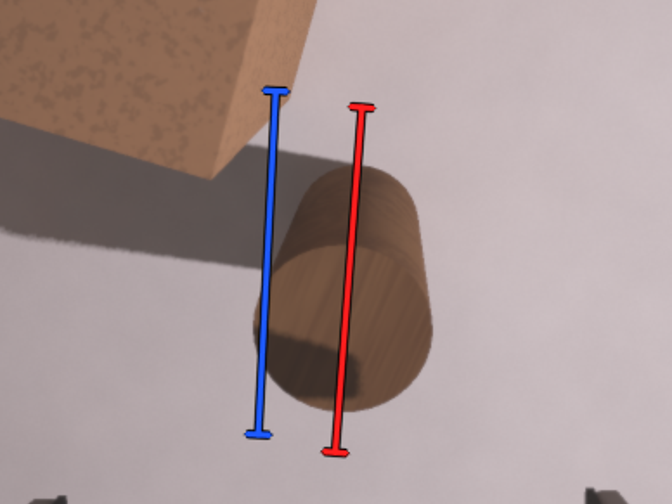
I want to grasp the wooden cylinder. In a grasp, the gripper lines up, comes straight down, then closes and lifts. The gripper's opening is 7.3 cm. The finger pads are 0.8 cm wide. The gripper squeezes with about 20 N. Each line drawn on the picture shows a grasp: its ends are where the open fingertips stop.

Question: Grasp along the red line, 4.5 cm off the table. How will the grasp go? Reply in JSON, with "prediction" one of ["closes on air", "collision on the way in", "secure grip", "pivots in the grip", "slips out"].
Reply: {"prediction": "secure grip"}
